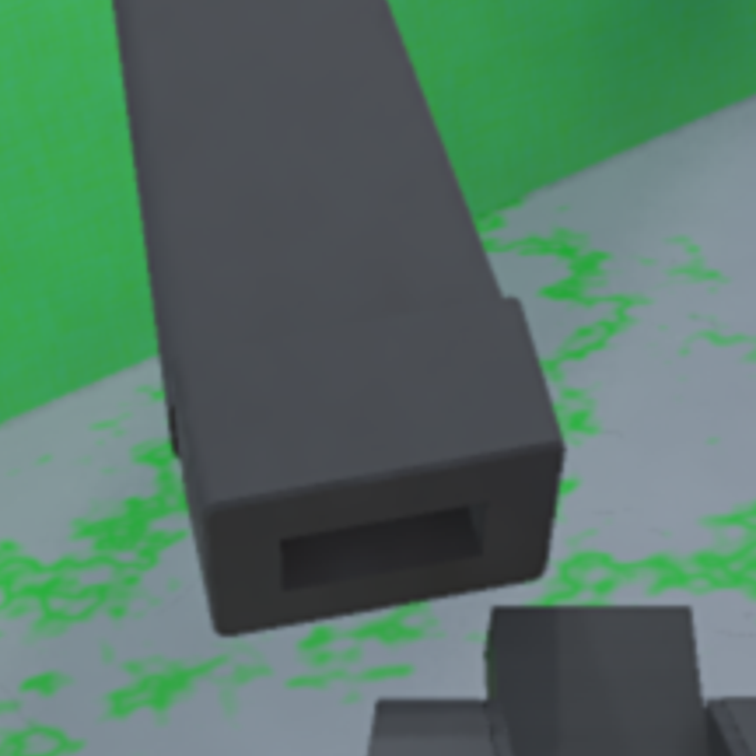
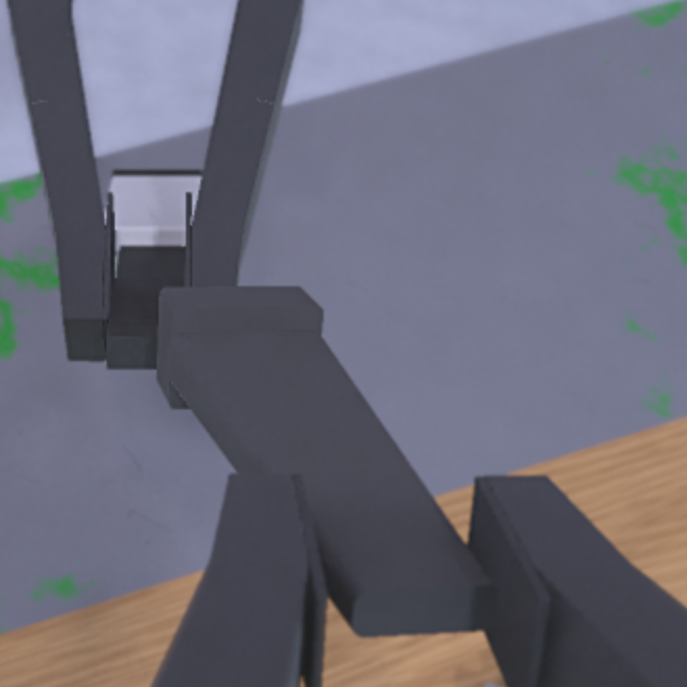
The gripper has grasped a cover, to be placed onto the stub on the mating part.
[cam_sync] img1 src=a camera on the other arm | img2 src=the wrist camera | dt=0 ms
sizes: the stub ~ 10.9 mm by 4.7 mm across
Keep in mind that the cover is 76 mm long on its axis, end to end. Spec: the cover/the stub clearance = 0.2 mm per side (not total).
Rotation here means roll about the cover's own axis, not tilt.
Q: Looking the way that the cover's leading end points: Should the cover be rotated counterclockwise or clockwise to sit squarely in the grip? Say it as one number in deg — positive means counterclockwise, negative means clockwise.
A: +2.1

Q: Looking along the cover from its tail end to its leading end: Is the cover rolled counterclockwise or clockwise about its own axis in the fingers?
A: clockwise

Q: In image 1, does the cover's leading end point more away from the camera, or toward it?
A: toward

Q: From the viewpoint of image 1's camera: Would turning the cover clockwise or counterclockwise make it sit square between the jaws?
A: clockwise
